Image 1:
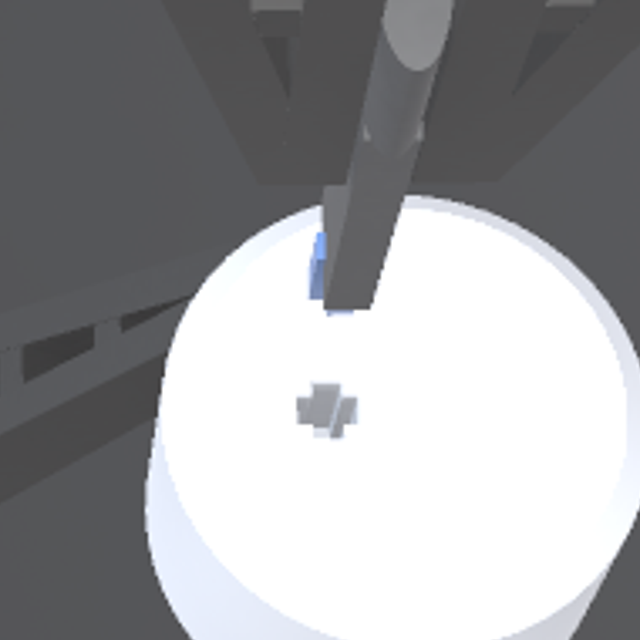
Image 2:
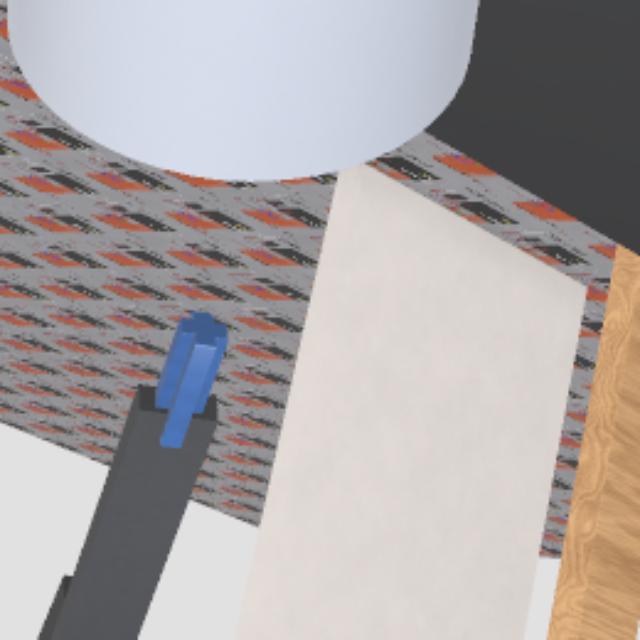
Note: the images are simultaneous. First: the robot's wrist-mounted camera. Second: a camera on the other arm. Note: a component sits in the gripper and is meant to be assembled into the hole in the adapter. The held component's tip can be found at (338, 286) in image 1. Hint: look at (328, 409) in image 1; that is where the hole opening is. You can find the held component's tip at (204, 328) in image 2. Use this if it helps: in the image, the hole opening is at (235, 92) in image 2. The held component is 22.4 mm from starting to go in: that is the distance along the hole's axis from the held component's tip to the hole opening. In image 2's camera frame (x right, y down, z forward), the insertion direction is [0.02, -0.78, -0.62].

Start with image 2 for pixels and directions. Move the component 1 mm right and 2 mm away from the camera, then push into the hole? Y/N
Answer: No. Swing the component's rear end 11.7 degrees right and 5.1 degrees away from the camera, pivoting on its tip. Then make that move, and push it straight in.
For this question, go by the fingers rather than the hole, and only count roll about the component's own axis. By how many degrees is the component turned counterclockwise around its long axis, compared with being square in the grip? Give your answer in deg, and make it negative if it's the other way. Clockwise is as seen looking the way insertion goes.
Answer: 0.0
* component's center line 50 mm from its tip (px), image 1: (396, 53)
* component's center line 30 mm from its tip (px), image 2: (112, 587)
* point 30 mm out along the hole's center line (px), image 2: (214, 377)
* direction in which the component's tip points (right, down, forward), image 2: [0.23, -0.80, -0.55]
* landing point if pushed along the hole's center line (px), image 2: (219, 110)
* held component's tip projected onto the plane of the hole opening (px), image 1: (301, 426)
